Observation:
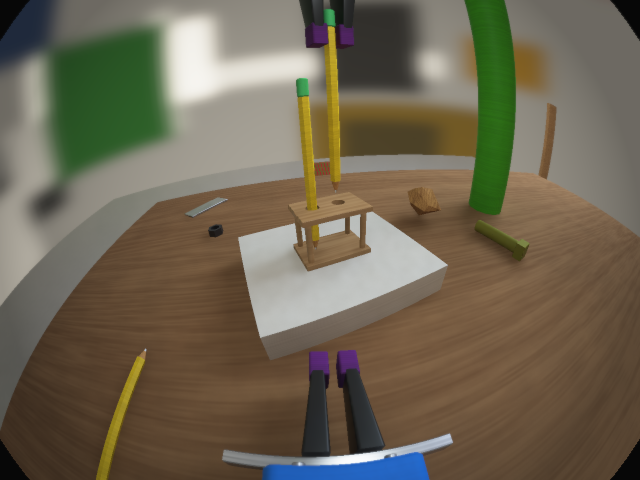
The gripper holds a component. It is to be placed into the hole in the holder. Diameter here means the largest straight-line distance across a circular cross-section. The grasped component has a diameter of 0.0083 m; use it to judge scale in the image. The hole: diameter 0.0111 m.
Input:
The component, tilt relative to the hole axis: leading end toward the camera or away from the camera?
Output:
away
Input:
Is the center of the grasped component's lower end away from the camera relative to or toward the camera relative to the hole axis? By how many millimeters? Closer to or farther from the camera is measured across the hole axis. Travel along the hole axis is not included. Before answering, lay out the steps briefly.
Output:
Leading end at (335, 192), hole at (338, 202)
Gap along the axis ≈ 10.2 mm
Pushed straight in, it lands at (336, 204)
Its miss has a component of 2.3 px toward the camera
Scale that way ≈ 0.47 px/mm
Offset = 2.3 / 0.47 = 4.9 mm
Answer: toward, 4.9 mm
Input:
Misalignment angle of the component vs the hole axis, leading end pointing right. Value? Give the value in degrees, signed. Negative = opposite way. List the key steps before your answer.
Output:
Leading end at (335, 192)
50 mm back along its center line: (334, 129)
If it were straight, that would be at (332, 128)
The difference has a component of 1.1 px right
At about 1.41 px/mm, that's 1.1 / 1.41 = 0.8 mm
Its tail end leans asin(0.8 / 50) = 1° that way, so its leading end points left
Answer: -1
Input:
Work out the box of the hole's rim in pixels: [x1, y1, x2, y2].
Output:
[331, 199, 344, 204]
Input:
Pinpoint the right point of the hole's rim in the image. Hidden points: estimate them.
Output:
(344, 202)
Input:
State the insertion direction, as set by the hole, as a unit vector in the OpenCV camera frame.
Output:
[0.06, 0.86, 0.51]
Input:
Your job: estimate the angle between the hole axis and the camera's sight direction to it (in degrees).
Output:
68 deg
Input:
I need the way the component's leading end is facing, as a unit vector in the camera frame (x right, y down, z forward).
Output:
[0.05, 0.80, 0.59]
